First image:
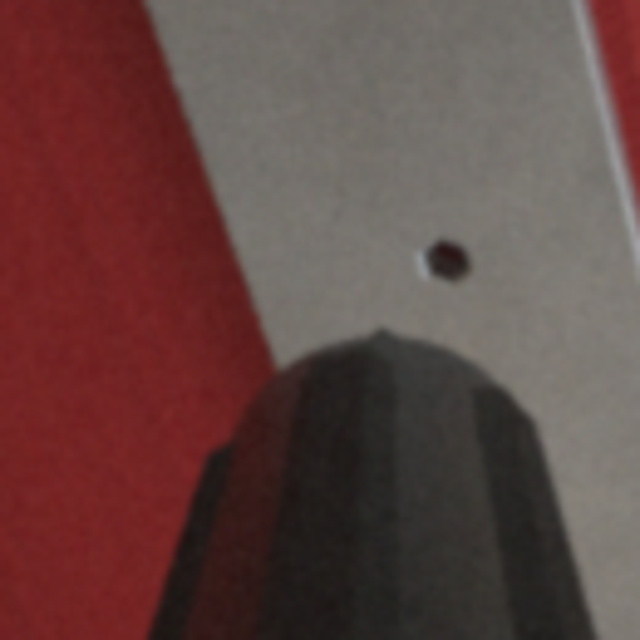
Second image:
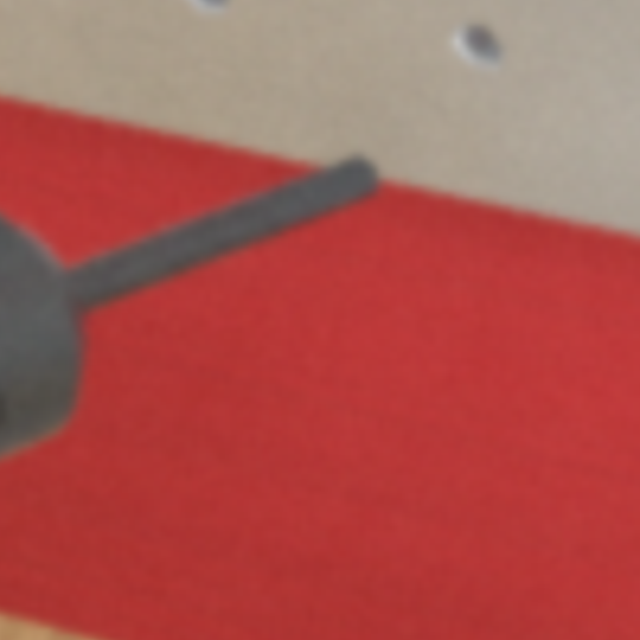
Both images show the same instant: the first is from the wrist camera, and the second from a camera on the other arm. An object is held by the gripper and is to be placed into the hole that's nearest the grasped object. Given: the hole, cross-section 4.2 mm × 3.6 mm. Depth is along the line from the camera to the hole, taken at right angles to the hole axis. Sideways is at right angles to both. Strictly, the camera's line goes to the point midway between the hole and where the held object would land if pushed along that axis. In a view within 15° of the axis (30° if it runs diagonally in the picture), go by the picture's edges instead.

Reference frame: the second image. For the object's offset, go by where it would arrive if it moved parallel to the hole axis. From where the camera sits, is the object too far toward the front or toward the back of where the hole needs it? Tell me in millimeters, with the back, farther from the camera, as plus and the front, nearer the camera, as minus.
+2 mm

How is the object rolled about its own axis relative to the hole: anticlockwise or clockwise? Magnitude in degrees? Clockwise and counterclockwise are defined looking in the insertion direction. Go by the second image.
Hard to tell from this view: probably between 33 degrees clockwise and 3 degrees clockwise. A closer look or another angle would help.

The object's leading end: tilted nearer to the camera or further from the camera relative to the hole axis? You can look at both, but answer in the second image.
Further

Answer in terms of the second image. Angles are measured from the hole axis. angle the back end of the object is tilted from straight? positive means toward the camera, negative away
+3°

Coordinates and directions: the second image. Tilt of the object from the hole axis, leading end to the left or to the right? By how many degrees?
Right, 21 degrees

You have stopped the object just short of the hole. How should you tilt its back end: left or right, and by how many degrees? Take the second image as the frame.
Right, 21°
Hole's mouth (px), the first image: [445, 262]
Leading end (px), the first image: [382, 350]
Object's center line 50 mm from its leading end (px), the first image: [381, 576]
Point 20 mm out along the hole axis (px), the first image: [395, 387]
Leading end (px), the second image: [367, 175]
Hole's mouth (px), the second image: [478, 45]
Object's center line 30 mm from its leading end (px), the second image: [52, 299]
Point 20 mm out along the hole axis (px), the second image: [345, 193]
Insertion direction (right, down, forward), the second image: [0.39, -0.61, 0.68]
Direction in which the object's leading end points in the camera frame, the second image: [0.61, -0.32, 0.73]
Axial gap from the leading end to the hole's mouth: 16 mm
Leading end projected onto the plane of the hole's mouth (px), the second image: [471, 59]
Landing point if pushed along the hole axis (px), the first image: [423, 254]

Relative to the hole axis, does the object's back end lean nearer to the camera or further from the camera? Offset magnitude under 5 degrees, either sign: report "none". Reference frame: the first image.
Nearer

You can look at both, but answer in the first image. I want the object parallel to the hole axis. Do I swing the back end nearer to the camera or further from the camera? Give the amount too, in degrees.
Further, 21 degrees
